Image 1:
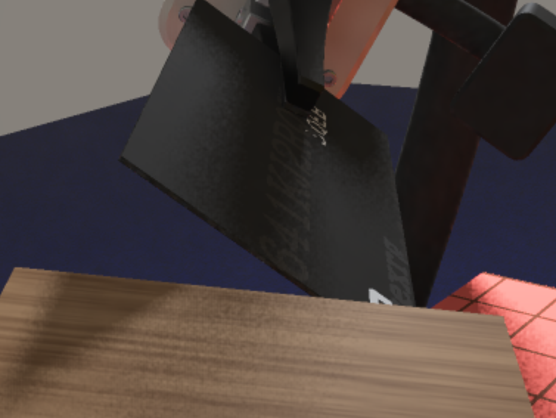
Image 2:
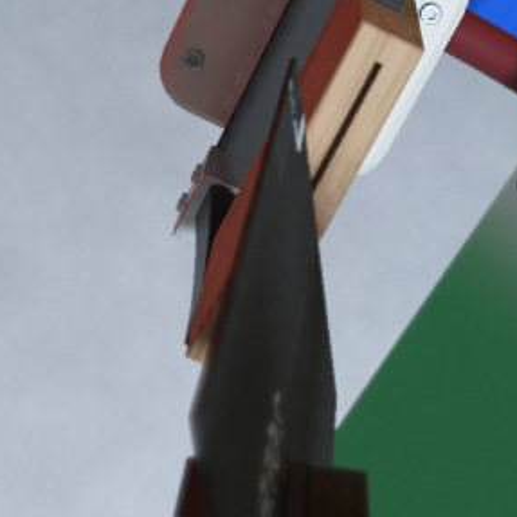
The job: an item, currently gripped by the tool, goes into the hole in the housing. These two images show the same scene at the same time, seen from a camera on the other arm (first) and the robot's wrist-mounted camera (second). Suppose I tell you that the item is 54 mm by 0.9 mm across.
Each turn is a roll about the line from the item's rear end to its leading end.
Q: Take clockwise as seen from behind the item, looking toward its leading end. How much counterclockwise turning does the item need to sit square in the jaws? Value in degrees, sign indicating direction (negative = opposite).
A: -11
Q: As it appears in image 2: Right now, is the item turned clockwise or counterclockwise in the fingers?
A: counterclockwise
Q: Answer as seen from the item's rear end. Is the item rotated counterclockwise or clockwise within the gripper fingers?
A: counterclockwise
